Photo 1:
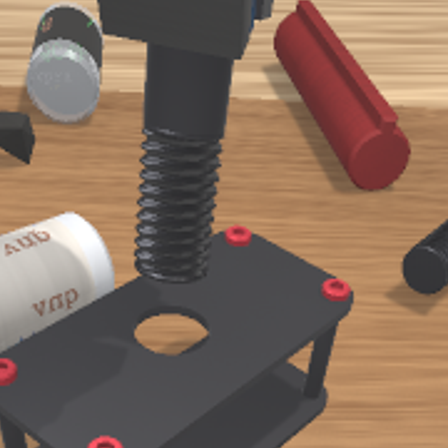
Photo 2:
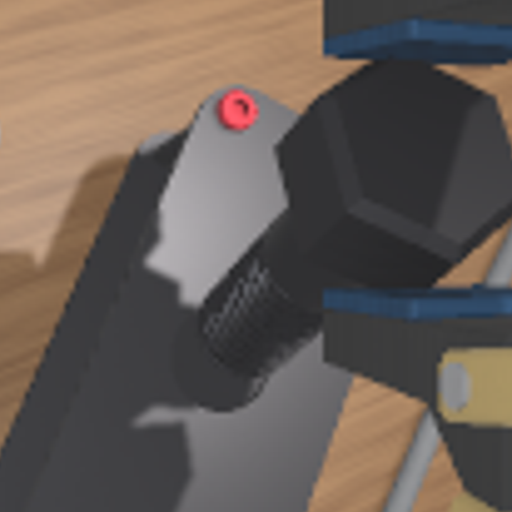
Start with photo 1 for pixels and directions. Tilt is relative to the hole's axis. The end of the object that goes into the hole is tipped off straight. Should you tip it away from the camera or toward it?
away
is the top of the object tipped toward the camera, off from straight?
no
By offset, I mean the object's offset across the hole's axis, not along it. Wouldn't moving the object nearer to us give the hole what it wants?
Yes
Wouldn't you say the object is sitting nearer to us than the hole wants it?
No
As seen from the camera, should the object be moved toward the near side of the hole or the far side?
near
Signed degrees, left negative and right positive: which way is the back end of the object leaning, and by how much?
+4°
